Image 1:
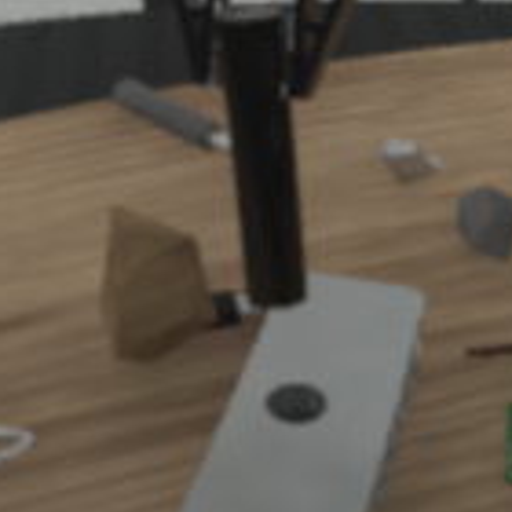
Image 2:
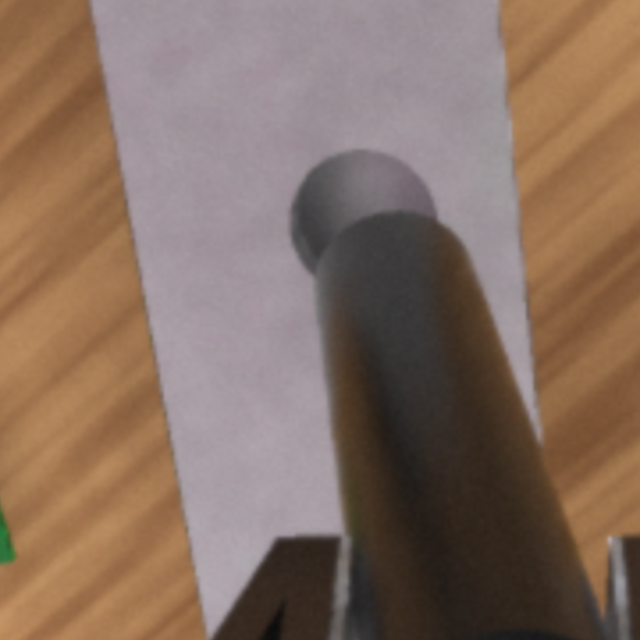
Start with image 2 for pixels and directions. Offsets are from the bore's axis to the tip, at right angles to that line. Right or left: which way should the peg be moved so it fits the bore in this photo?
left

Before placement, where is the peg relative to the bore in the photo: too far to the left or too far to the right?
It's too far to the right.

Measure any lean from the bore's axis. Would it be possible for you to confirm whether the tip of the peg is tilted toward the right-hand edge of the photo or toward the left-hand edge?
It is tilted toward the left-hand edge.

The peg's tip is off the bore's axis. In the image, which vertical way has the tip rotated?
Up
